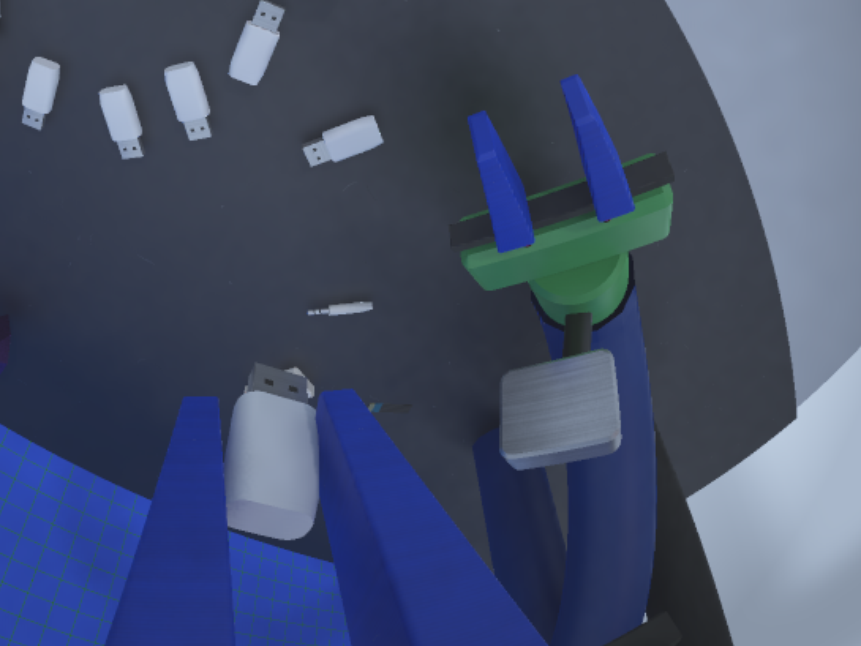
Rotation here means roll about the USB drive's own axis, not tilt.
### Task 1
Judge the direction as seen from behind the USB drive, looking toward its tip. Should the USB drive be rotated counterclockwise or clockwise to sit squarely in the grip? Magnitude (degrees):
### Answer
16.6° counterclockwise

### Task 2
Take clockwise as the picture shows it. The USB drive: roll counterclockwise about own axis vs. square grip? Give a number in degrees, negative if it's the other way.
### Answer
-16.6
